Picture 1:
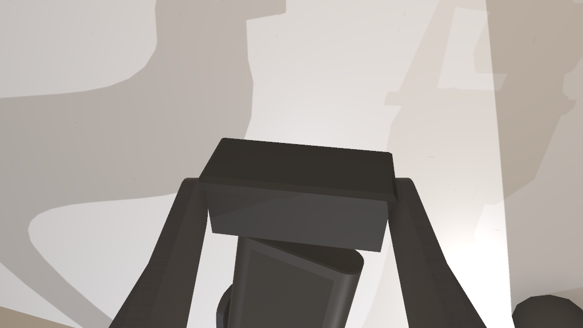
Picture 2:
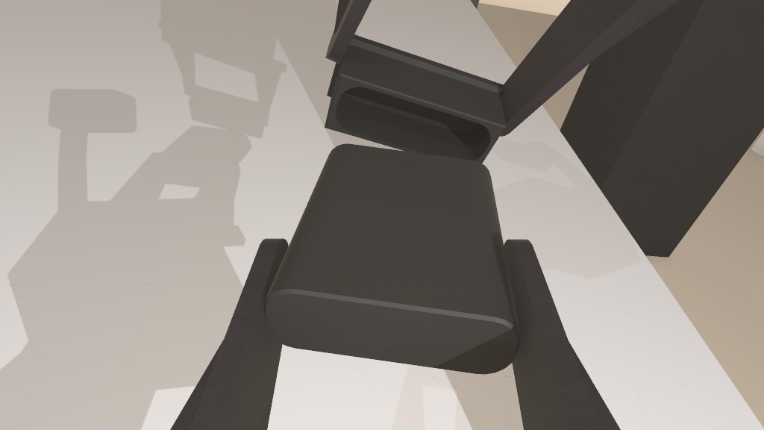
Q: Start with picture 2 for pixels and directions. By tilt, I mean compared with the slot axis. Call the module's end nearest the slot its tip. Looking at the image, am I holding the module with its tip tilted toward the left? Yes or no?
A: No
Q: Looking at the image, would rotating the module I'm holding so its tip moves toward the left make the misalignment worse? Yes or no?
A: No
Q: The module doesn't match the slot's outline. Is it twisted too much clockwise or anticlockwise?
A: anticlockwise
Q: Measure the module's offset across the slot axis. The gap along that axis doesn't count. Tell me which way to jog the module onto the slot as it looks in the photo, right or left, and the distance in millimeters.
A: Right, 1.5 millimeters
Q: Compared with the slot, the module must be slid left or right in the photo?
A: Right
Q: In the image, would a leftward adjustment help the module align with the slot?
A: No
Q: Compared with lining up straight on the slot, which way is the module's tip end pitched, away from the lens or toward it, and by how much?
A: Away from the lens, 14°
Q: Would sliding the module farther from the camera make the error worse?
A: Yes
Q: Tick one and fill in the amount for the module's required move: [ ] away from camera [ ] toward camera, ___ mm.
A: Toward camera, 5.2 mm
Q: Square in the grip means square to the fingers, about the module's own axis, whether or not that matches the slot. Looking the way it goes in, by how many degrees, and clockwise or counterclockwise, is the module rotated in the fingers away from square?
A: It's rotated 6° clockwise away from square.
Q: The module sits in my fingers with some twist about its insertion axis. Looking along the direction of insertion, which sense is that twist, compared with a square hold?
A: Clockwise
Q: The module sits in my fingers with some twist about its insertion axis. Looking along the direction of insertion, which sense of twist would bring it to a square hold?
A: Counterclockwise
